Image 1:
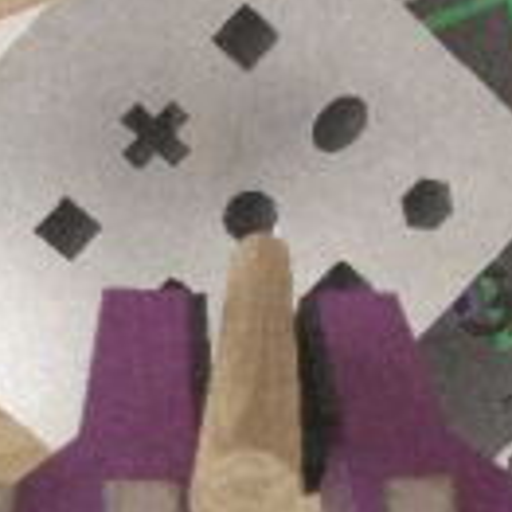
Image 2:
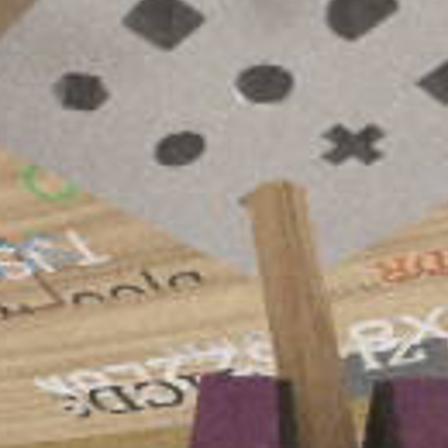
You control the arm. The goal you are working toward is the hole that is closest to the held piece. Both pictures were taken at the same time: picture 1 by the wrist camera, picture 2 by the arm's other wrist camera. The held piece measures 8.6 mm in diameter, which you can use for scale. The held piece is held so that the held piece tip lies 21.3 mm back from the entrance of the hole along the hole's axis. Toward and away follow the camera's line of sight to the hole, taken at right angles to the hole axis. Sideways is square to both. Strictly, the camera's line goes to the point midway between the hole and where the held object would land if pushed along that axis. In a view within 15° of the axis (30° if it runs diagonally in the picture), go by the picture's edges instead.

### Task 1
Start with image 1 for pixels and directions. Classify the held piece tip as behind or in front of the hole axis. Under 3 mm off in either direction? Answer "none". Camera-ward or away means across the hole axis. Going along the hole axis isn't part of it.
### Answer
none
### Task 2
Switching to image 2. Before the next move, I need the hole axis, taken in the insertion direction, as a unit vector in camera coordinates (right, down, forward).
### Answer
[0.04, -0.75, 0.66]
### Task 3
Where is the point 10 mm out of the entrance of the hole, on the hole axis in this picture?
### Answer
(266, 134)
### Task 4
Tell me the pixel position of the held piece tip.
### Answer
(276, 196)
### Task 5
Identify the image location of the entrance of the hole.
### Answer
(264, 86)
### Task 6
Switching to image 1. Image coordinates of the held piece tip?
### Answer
(261, 262)
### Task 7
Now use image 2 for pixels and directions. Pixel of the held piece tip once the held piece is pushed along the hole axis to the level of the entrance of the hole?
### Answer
(273, 89)
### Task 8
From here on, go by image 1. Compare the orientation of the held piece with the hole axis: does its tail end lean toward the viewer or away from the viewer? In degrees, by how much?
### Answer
Toward, 9°
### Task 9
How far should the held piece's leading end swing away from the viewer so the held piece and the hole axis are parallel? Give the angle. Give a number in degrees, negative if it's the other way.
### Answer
-9
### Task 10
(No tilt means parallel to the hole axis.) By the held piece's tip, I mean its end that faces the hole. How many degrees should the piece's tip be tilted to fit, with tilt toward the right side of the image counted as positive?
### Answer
-6°
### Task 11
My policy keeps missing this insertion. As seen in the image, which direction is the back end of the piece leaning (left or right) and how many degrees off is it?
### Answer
Left, 6 degrees
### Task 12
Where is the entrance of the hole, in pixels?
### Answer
(251, 218)
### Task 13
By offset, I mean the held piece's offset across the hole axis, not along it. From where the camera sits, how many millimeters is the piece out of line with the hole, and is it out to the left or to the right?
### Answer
1.1 mm, to the left
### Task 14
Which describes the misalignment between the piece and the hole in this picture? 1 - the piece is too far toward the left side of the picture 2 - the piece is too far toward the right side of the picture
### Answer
1
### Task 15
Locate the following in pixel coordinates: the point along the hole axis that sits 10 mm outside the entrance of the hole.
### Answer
(259, 239)
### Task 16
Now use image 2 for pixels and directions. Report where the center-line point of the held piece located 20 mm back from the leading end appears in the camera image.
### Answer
(300, 323)
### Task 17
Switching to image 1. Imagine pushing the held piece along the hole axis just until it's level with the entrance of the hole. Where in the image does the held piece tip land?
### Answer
(243, 215)
